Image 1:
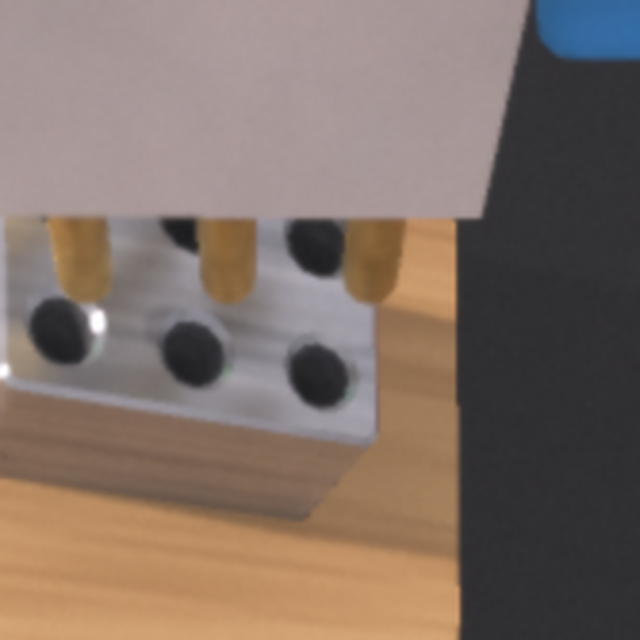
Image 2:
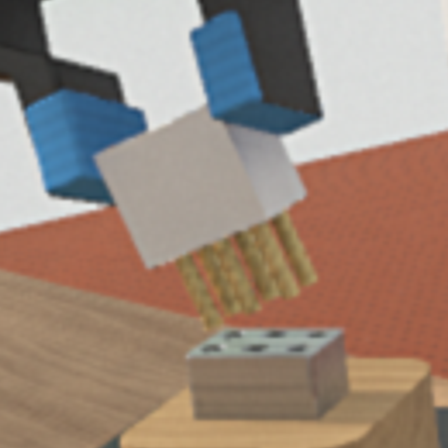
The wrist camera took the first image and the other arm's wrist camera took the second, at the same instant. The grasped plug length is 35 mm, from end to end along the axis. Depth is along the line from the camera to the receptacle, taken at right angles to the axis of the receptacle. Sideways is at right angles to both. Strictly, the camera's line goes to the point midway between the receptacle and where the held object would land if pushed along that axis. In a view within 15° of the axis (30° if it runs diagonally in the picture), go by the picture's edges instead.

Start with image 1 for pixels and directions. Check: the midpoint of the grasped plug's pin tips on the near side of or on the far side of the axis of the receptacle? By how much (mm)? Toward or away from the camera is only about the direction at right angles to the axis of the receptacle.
1 mm to the far side
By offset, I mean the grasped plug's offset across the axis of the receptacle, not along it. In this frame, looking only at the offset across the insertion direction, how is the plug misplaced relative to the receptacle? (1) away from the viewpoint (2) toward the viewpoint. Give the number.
1
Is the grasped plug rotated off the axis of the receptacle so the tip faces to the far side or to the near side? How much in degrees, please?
10.9° to the far side
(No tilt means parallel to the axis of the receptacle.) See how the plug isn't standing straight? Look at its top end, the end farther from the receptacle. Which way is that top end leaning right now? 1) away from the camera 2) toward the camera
2
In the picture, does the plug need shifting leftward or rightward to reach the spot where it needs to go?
It needs shifting rightward.
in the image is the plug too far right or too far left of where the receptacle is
too far left
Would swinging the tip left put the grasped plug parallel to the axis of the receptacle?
Yes
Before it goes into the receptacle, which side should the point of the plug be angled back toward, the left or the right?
It should be angled back toward the left.
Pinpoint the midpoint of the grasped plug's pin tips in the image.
(227, 204)
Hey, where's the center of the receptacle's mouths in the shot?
(195, 282)
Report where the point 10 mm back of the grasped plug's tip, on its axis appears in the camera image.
(226, 94)
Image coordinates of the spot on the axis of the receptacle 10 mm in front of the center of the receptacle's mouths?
(252, 187)
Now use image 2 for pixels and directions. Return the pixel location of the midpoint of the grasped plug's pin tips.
(262, 304)
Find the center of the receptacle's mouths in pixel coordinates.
(265, 341)
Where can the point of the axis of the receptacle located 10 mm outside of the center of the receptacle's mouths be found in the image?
(258, 285)
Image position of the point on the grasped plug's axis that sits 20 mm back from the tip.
(213, 200)
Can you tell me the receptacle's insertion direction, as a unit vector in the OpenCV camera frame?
[0.09, 0.98, 0.20]
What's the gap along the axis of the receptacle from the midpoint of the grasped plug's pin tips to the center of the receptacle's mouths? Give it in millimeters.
6 mm
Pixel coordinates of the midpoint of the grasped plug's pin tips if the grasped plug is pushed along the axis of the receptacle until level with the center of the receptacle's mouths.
(267, 339)
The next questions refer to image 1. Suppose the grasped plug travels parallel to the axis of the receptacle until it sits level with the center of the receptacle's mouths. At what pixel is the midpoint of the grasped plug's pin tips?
(193, 262)
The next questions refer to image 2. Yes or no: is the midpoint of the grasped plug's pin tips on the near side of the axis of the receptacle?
No
